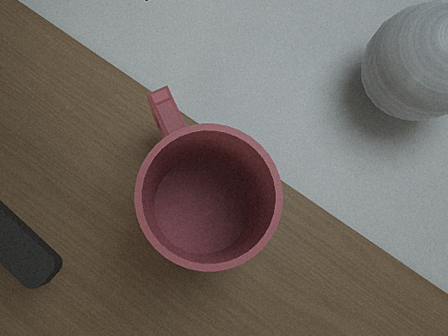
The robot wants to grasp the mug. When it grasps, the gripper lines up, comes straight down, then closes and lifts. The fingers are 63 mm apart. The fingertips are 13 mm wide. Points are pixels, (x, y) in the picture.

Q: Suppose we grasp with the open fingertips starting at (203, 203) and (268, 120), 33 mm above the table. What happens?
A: It's held firmly, and lifts cleanly.
